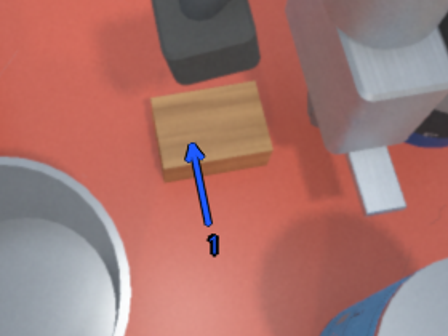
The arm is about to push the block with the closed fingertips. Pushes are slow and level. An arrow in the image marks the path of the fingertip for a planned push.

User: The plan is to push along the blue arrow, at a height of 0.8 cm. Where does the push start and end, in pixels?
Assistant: From [208, 223] to [192, 145]

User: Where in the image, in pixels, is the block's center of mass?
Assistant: [209, 132]

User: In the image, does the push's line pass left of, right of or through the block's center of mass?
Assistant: Left of it

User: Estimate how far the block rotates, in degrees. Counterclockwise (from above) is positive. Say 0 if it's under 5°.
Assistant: -27
